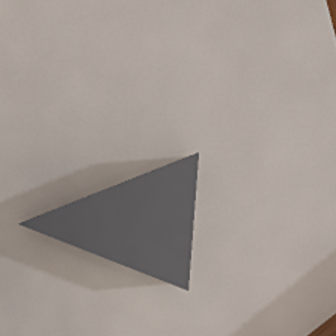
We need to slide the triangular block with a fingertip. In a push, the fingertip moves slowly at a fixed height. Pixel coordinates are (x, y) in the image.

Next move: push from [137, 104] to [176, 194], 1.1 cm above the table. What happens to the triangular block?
It slides, and turns clockwise by about 35° (seen from above).
